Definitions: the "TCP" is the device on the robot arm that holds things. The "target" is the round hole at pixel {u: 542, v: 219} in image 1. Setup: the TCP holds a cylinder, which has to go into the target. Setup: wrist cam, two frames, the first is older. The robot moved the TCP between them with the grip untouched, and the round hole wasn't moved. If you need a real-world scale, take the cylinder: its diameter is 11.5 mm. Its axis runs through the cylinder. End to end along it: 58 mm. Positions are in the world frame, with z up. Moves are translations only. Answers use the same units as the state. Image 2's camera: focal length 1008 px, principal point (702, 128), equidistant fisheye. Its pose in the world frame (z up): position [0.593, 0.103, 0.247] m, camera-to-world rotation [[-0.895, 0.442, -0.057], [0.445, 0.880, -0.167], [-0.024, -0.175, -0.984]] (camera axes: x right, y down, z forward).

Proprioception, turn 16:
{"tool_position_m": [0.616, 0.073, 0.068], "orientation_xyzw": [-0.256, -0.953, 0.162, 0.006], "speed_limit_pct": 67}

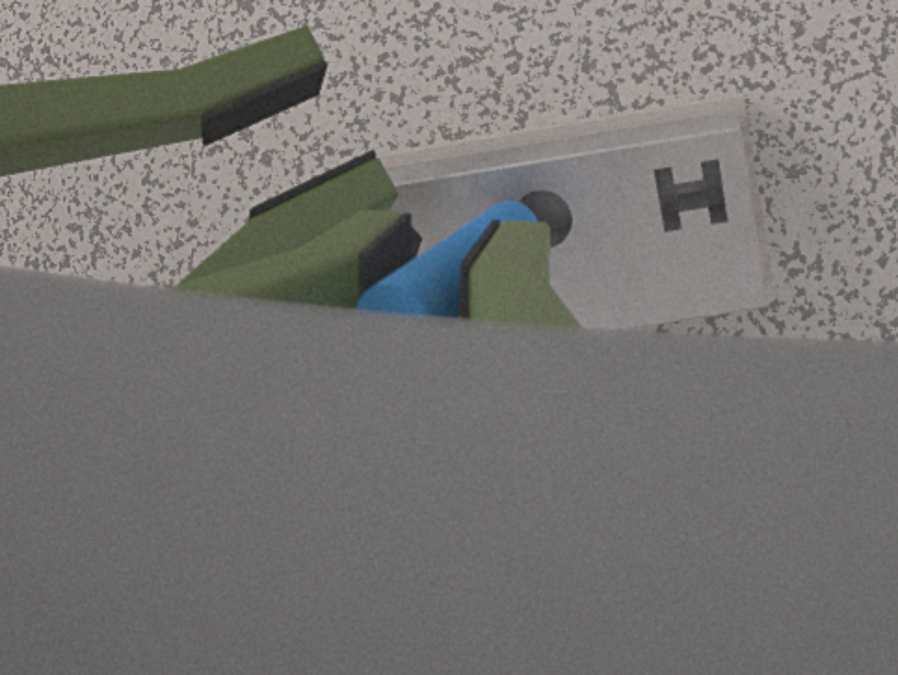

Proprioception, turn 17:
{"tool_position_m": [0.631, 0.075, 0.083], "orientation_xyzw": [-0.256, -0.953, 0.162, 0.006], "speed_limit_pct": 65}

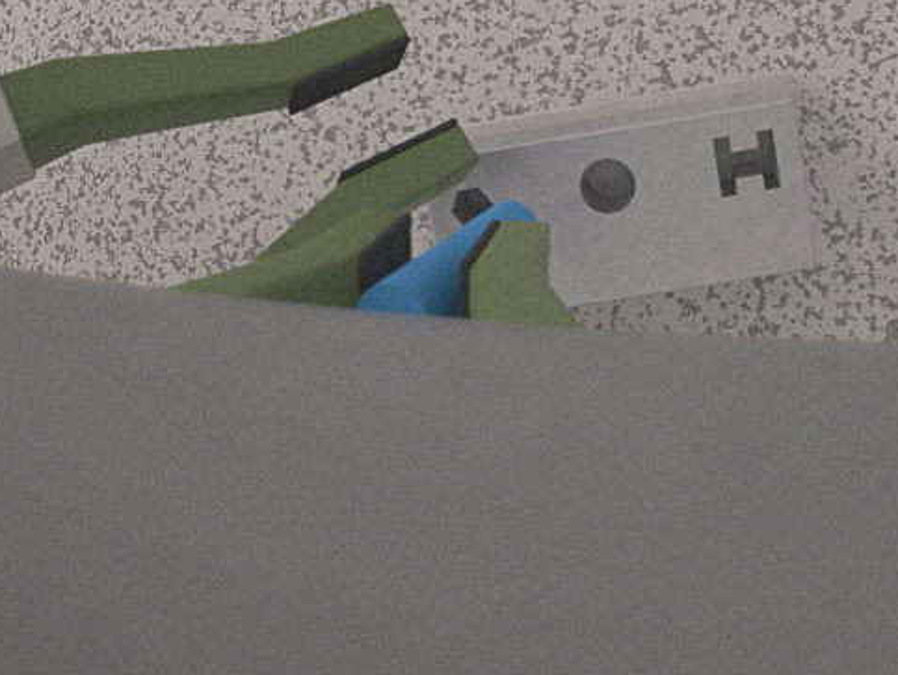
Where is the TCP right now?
[0.631, 0.075, 0.083]
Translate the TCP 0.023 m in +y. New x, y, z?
[0.631, 0.098, 0.083]
